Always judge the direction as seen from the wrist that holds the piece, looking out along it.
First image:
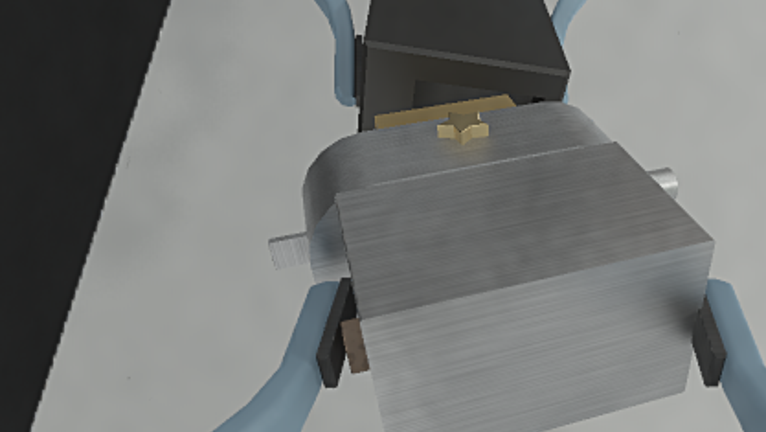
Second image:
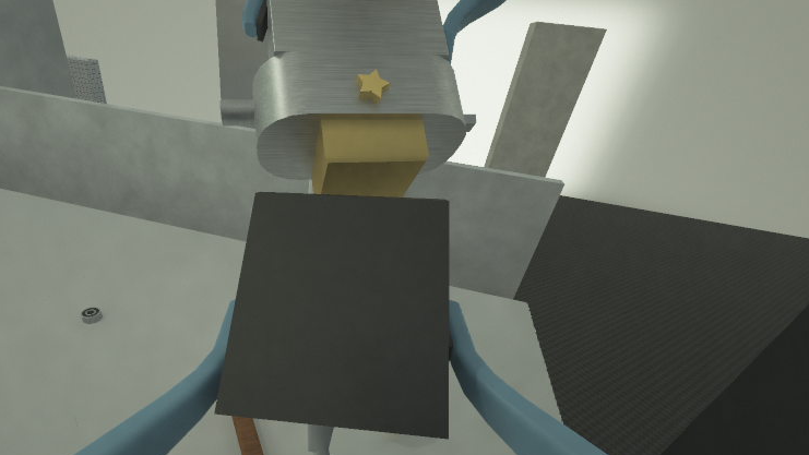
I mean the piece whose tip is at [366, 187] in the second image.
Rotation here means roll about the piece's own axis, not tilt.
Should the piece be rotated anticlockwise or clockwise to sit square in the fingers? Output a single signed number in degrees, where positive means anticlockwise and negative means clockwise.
-1
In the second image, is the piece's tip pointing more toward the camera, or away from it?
toward
